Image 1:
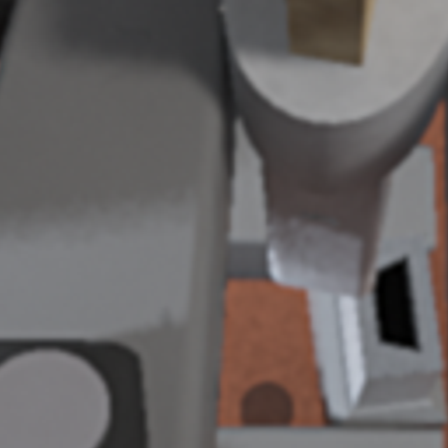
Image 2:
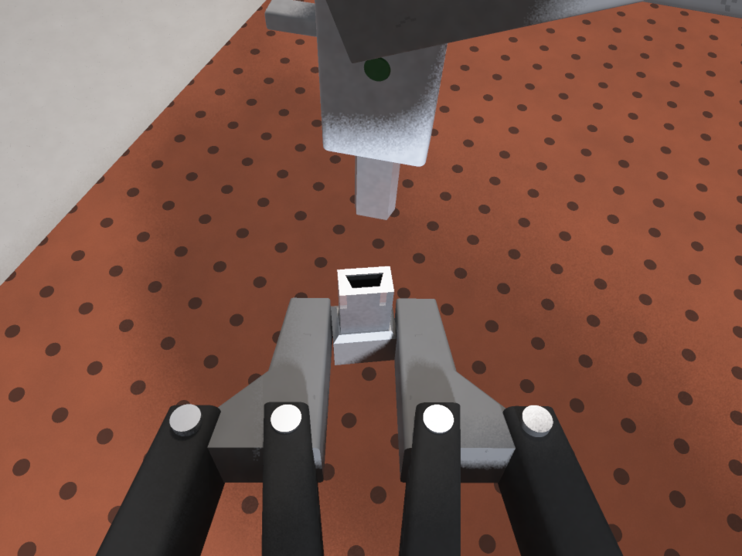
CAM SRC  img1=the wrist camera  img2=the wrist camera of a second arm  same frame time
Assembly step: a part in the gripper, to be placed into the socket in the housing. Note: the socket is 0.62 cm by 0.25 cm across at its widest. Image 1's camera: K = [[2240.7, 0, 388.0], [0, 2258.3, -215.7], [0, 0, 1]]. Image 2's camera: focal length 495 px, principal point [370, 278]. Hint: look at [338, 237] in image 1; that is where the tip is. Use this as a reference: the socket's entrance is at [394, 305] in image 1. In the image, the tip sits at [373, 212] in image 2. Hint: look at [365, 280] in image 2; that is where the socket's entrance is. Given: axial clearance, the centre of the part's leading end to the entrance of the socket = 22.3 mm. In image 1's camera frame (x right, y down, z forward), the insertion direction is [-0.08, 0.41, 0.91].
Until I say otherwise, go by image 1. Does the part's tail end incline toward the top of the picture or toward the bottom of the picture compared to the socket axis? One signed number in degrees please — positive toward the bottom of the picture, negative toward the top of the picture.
0
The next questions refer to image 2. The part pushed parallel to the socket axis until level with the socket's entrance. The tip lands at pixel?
[368, 306]
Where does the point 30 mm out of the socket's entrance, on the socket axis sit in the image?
[371, 136]
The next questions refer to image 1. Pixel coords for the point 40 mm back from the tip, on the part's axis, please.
[342, 24]
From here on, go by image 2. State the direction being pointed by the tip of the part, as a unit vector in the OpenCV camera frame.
[-0.04, 0.54, 0.84]
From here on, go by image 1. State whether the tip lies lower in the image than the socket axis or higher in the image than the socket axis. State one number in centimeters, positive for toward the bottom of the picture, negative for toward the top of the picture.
0.06
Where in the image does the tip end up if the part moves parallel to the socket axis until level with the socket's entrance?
[319, 313]
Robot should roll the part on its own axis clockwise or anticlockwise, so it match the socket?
anticlockwise
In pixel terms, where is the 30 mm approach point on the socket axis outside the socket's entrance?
[437, 197]
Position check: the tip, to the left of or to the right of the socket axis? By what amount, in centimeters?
Left, 0.51 cm
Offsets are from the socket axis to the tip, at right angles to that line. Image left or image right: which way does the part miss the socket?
Image left
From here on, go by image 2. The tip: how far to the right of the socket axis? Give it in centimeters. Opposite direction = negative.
0.07
